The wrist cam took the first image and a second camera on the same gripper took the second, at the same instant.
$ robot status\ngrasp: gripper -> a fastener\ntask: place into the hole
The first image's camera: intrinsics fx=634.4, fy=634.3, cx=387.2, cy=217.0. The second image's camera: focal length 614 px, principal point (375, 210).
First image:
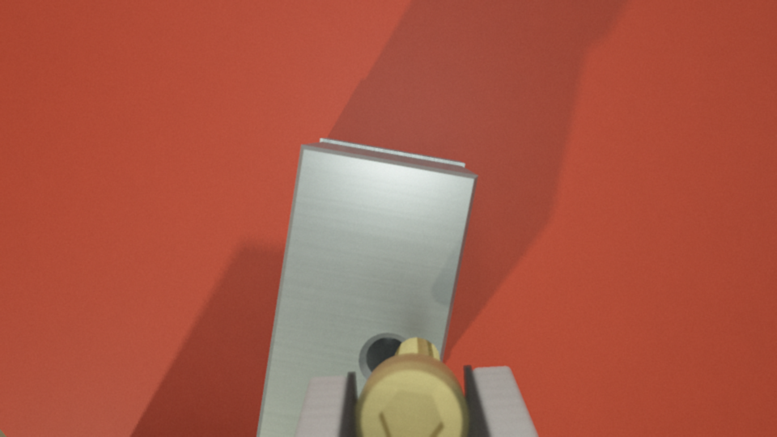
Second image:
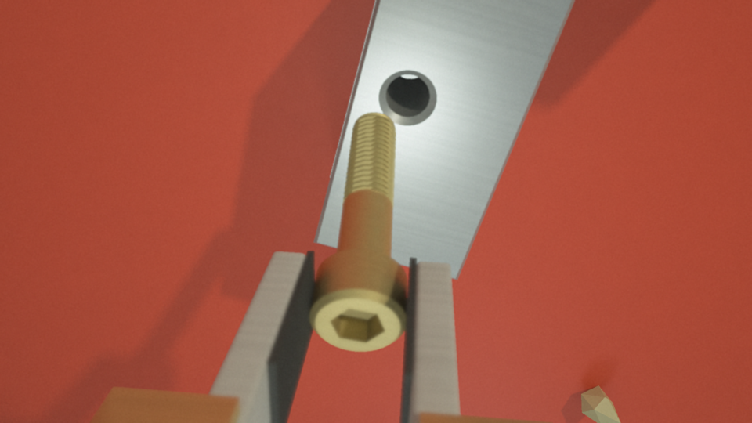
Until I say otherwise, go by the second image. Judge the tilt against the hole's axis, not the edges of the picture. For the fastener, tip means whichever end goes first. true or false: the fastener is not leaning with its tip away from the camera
true
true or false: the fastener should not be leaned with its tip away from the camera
false
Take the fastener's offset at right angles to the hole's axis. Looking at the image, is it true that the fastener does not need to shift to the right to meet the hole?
No
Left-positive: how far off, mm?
7.9 mm
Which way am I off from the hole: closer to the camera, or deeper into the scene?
Deeper into the scene.
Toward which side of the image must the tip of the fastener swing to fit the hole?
Right
